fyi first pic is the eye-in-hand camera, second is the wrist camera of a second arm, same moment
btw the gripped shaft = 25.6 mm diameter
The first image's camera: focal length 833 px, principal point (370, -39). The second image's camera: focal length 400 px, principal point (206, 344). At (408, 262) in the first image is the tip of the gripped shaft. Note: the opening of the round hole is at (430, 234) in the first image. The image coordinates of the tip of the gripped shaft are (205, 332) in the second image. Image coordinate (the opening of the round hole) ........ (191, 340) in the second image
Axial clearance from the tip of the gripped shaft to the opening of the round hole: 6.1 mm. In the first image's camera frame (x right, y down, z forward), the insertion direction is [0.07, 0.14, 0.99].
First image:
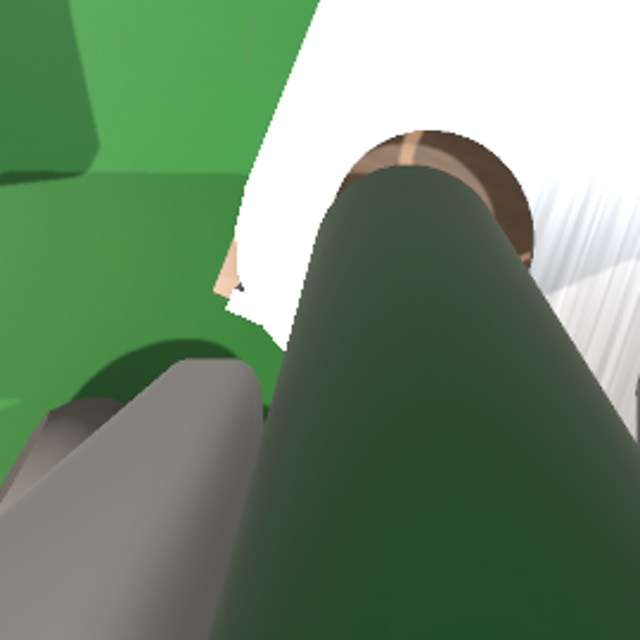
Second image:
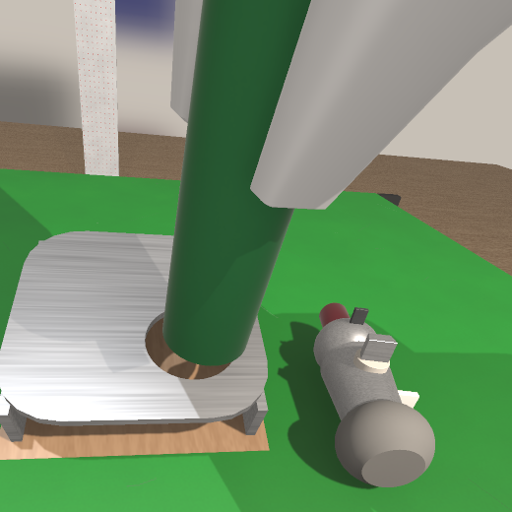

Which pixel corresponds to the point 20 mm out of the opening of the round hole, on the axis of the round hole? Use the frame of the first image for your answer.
(430, 265)

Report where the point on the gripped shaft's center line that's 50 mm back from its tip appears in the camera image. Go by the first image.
(438, 461)

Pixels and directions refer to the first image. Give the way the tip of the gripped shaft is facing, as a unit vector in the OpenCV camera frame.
[0.00, 0.07, 1.00]

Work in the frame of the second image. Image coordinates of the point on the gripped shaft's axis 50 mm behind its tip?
(244, 165)

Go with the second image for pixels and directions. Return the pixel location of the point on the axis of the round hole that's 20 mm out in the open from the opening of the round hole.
(199, 295)

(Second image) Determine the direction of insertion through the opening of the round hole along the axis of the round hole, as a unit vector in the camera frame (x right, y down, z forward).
[-0.14, 0.61, 0.78]

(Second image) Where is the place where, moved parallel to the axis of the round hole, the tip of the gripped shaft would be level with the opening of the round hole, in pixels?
(202, 345)

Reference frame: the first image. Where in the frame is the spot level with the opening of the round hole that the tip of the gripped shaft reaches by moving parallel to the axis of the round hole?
(410, 253)

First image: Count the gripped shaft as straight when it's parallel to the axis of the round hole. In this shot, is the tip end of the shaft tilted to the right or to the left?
It's tilted to the left.

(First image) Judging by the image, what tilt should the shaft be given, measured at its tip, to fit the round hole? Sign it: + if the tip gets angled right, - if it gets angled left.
4.1°

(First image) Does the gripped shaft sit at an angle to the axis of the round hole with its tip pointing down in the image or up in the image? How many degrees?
Up, 4.0°

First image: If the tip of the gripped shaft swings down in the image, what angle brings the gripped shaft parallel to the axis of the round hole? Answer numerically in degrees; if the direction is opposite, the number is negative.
+4.0

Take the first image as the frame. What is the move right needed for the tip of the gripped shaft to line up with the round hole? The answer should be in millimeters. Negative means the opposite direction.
+2.9

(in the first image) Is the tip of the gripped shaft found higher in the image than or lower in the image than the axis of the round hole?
Lower

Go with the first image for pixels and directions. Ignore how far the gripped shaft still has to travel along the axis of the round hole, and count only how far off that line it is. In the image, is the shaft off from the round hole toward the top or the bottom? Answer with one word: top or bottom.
bottom

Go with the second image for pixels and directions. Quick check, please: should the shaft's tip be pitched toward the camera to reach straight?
No

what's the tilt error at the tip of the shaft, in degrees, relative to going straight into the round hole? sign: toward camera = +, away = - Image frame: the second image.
+5.7°
